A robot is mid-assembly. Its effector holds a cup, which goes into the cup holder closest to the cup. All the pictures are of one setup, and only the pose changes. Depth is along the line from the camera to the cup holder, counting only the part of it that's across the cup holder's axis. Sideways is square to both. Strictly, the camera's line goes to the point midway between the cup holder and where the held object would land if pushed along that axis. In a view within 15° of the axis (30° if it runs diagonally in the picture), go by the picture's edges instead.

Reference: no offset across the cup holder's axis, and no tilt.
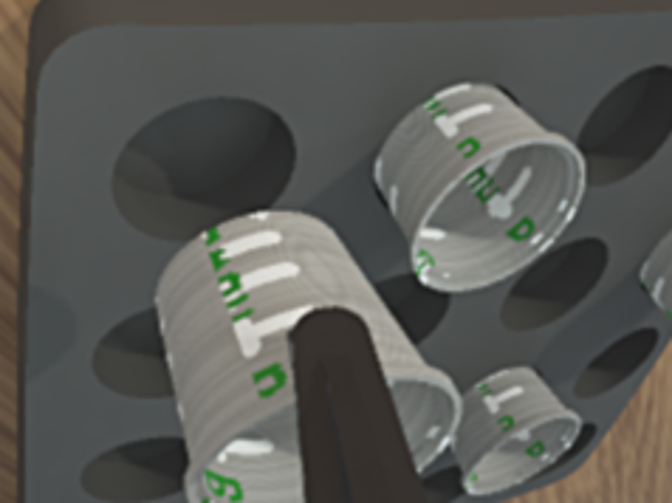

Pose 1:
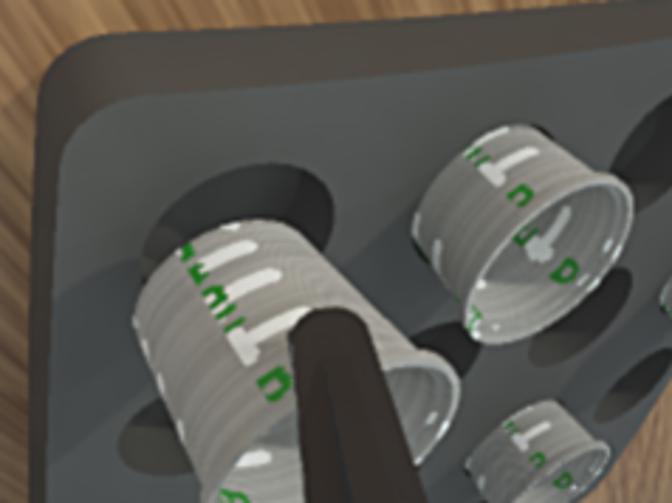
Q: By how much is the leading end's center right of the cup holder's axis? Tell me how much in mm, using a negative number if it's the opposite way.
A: -6
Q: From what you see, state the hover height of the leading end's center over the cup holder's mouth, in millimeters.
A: 9 mm
